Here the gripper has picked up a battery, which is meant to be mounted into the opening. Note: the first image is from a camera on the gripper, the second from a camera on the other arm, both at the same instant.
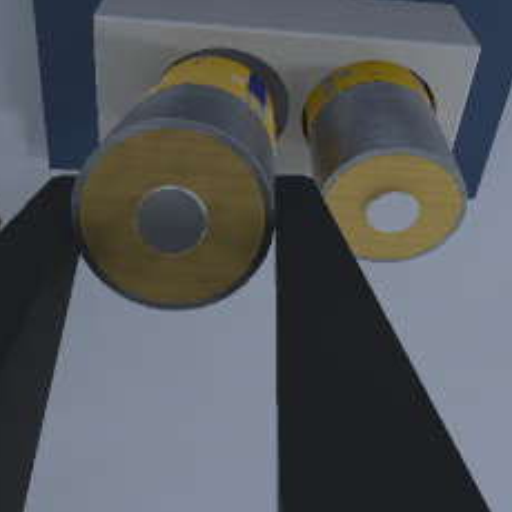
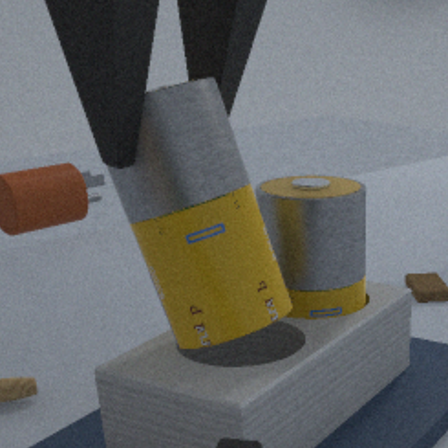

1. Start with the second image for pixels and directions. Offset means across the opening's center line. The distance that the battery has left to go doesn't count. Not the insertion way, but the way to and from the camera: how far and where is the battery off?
2 mm too close to the camera
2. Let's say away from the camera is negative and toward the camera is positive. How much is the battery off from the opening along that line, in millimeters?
+2 mm
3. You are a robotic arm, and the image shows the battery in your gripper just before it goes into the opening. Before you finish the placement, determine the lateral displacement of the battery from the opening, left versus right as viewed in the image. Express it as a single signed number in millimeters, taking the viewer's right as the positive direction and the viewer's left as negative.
-1 mm
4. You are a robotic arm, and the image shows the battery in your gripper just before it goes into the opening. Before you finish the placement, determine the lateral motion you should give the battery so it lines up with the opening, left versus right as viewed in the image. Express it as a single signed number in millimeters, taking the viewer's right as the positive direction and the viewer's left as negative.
+1 mm
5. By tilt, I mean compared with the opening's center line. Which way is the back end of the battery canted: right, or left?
It's canted left.
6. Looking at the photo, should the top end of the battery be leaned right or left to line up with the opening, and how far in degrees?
Right, 16°
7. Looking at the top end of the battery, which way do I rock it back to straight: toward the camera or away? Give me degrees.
Toward the camera, 10°
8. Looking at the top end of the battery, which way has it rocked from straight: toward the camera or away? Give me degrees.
Away from the camera, 10°
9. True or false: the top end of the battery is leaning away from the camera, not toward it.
True
